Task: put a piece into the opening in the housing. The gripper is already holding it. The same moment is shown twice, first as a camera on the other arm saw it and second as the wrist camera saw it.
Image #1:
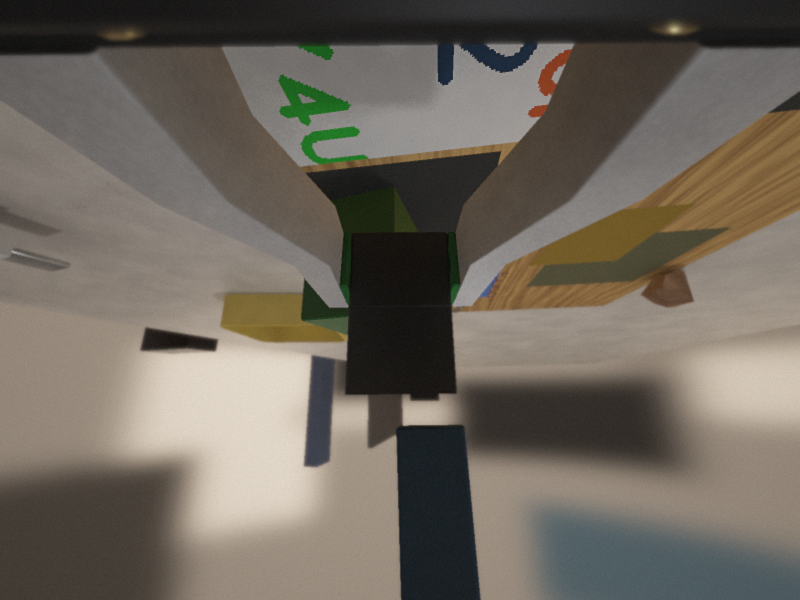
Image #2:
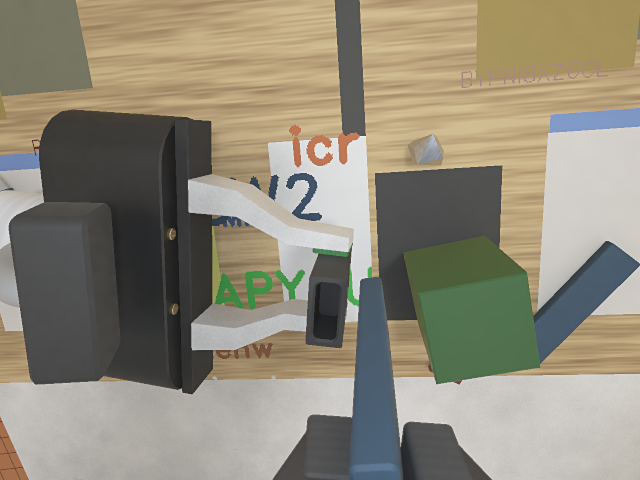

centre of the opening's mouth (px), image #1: [401, 394]
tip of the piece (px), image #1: [430, 426]
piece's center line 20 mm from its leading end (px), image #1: [434, 502]
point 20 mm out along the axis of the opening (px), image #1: [401, 482]
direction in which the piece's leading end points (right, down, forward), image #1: [-0.03, -0.95, 0.30]
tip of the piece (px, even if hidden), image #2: [374, 306]
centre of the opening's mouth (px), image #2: [325, 312]
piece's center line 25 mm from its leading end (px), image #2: [375, 342]
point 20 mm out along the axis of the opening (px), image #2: [319, 340]
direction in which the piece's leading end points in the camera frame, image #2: [0.11, -0.23, 0.97]
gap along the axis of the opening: 9 mm
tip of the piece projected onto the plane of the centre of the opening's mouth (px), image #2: [373, 294]
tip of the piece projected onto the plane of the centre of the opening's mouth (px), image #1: [429, 393]
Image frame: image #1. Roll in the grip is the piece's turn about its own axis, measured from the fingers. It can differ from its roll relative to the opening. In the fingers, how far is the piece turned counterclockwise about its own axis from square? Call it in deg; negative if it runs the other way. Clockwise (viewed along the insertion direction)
13
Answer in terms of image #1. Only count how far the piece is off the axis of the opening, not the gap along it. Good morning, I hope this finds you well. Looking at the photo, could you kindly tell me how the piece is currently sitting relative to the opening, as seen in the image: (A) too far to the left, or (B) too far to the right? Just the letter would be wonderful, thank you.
B
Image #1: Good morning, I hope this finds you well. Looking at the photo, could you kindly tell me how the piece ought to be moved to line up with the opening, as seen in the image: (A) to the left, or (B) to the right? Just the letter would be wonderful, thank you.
A
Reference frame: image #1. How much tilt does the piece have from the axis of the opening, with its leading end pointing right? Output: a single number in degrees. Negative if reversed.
-1
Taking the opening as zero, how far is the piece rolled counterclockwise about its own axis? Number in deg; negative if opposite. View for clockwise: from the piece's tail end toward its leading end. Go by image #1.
13
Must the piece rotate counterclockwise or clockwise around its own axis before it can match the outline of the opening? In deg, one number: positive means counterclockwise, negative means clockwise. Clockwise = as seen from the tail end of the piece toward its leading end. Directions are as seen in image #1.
-13
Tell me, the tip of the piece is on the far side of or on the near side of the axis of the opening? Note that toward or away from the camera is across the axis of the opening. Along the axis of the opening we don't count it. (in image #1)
far side
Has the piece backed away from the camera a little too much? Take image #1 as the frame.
Yes
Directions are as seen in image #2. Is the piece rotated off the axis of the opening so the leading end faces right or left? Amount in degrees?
0°
